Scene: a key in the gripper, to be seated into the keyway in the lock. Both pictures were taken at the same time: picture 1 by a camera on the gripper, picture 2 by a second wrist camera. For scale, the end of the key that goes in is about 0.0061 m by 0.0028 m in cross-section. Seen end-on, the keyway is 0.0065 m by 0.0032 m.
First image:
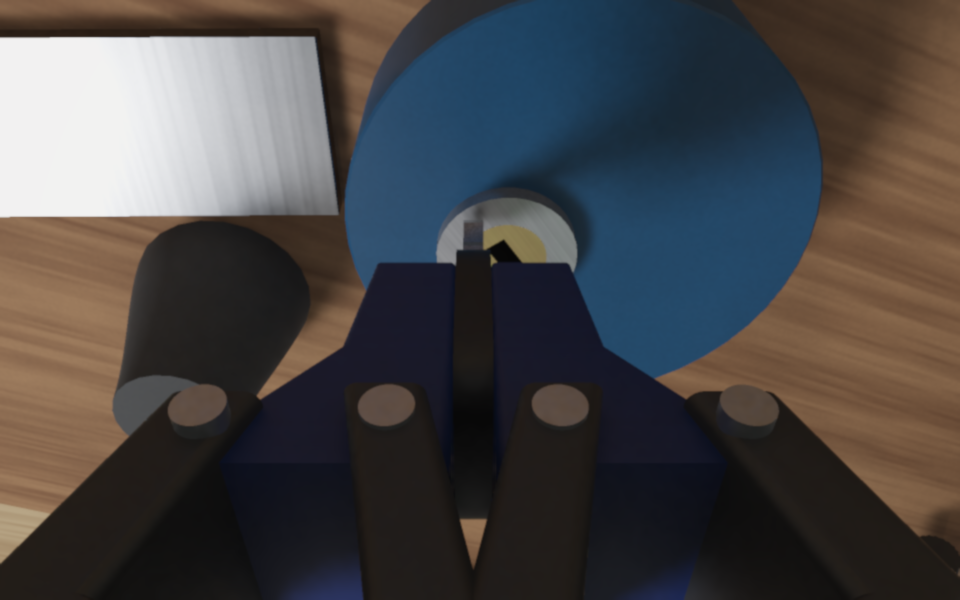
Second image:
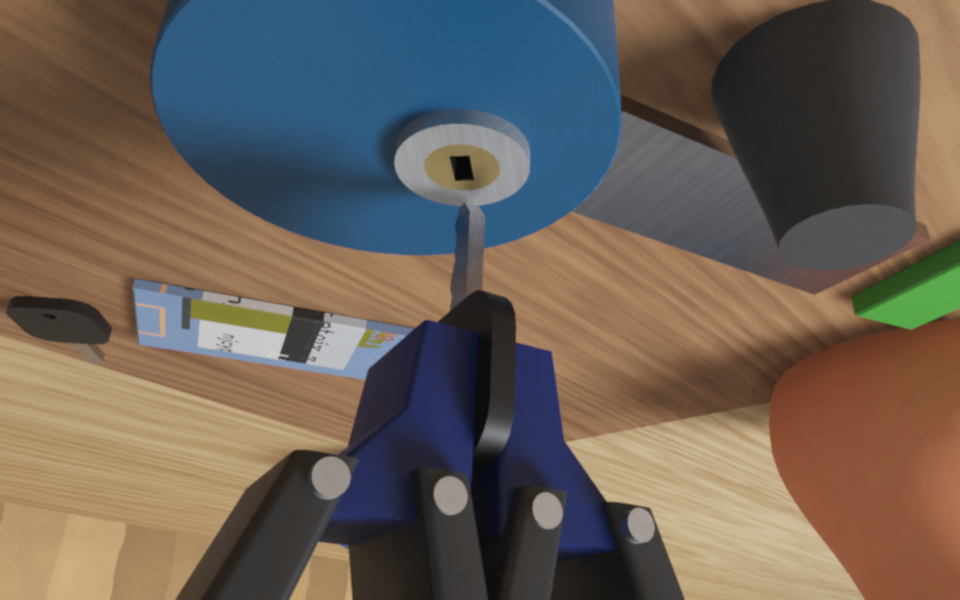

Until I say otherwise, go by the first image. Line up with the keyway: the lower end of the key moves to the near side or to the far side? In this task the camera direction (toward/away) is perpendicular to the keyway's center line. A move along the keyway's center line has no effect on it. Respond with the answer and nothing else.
far side
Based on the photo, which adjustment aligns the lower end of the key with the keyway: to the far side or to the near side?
far side
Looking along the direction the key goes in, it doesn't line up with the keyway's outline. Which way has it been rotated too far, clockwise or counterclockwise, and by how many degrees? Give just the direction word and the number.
clockwise 34
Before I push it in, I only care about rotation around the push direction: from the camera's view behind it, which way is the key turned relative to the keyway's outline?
Clockwise
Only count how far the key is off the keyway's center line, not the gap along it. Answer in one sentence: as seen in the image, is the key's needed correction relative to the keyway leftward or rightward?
Its needed correction is rightward.
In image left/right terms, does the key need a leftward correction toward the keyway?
No
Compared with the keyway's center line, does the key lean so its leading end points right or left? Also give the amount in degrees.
0°
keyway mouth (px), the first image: [506, 258]
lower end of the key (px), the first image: [473, 225]
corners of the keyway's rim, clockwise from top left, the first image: [486, 248], [503, 238], [526, 267], [509, 277]
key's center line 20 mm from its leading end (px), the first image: [473, 314]
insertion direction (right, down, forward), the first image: [0.00, -0.63, 0.78]
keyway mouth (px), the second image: [462, 168]
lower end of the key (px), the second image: [469, 207]
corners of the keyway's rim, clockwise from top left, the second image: [449, 156], [469, 155], [474, 180], [454, 180]
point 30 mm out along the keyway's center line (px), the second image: [452, 342]
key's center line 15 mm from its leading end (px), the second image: [465, 286]
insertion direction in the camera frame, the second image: [0.04, -0.89, 0.45]
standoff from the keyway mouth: 1.6 mm
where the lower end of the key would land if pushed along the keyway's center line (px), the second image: [469, 199]
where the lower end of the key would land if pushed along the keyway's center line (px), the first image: [473, 219]
